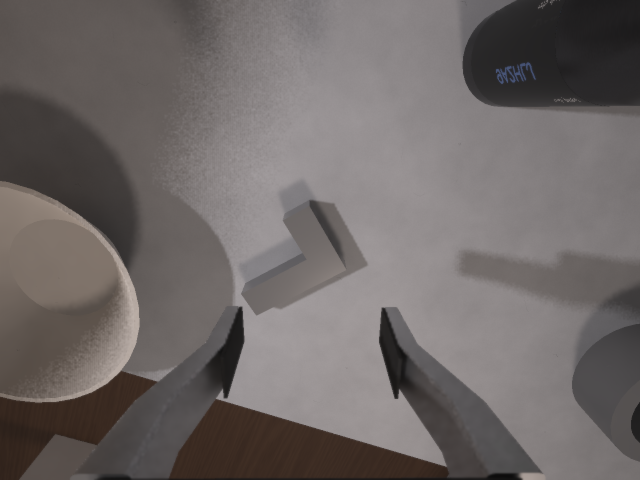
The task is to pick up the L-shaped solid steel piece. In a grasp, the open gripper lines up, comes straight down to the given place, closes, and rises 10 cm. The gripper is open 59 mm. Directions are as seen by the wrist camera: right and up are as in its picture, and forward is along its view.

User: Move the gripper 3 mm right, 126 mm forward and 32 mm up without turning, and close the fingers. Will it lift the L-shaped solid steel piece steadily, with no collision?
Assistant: Yes.

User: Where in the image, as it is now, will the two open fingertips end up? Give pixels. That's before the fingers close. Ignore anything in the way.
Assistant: (280, 245) and (357, 246)

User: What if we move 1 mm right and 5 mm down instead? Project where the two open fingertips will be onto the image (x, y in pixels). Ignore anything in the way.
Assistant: (246, 335) and (382, 335)

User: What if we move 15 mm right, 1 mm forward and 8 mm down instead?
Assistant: (279, 342) and (414, 343)

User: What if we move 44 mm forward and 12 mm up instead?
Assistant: (260, 283) and (367, 284)

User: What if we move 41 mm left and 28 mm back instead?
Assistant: (111, 341) and (277, 342)
